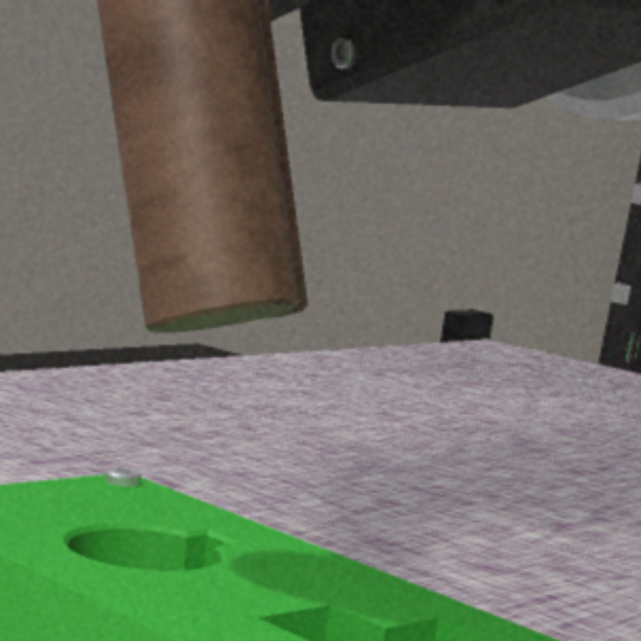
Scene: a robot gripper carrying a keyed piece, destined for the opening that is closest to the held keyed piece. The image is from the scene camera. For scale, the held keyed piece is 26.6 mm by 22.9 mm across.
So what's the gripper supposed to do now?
Swing the keyed piece's tail end 15° right and 14° towards the camera, pivoting on its tip. Move the keyed piece 8.1 mm left and 6.7 mm towards the camera. Then slide it straight in.
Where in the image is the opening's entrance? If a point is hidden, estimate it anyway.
[144, 546]
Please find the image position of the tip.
[222, 319]
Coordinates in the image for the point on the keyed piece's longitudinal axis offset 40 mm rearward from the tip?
[182, 33]
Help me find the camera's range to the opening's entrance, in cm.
25.3 cm
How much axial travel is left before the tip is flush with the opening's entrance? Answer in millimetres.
33.5 mm
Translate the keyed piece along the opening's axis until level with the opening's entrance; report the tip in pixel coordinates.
[198, 539]
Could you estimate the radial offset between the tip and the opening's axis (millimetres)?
10.6 mm
